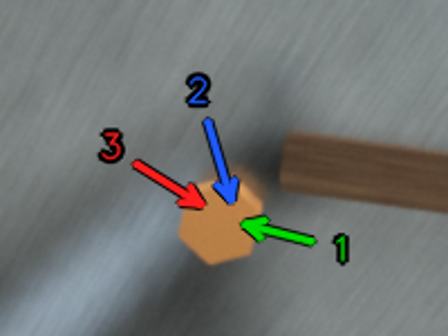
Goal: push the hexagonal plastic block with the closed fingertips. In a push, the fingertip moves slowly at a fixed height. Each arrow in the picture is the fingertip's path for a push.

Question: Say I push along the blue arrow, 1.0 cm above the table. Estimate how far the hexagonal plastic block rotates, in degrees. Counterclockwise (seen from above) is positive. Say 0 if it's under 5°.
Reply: -17
